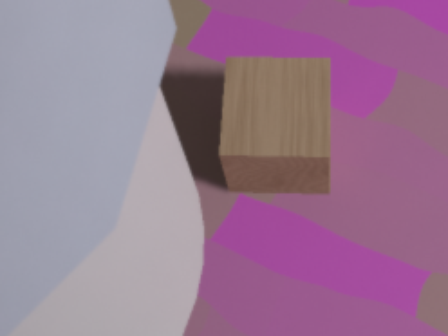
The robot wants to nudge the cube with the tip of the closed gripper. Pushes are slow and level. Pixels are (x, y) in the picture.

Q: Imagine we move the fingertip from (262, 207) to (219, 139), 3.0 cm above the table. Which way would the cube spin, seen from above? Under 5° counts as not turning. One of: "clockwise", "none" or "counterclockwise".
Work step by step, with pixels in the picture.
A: In the picture, it goes mostly up.
The center of mass is at (279, 126). Projected to the push's height, it's at (277, 112).
The push's line passes left of the center of mass.
Pushing up, left of the center of mass, turns it clockwise.
Answer: clockwise
